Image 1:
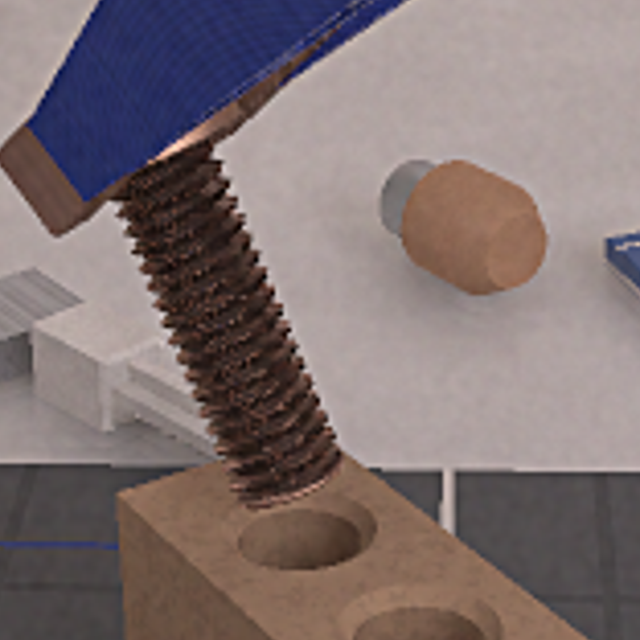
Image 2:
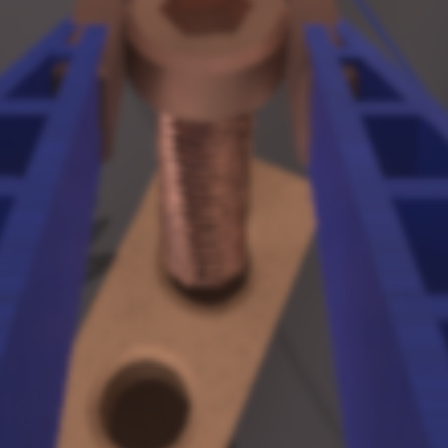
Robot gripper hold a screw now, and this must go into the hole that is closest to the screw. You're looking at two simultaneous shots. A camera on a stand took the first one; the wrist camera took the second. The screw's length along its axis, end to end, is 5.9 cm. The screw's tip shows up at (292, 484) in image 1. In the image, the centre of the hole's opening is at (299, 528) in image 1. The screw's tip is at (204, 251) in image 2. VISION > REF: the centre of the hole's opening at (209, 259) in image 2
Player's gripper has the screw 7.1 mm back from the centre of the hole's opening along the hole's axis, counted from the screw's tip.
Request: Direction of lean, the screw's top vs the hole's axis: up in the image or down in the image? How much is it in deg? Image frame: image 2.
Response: 24° up

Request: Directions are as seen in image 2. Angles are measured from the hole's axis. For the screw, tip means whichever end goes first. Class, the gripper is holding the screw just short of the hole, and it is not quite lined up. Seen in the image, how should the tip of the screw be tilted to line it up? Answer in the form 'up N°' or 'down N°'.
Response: up 24°
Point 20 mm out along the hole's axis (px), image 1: (293, 393)
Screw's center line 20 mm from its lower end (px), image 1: (234, 344)
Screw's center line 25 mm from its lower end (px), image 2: (204, 160)
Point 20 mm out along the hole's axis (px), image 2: (211, 235)
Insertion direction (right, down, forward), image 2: [-0.05, 0.45, 0.89]
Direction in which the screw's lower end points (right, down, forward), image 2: [-0.03, 0.78, 0.63]
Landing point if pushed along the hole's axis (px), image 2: (203, 259)
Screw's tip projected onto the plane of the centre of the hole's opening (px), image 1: (294, 531)

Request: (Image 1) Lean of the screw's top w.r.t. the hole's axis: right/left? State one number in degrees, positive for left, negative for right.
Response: +20
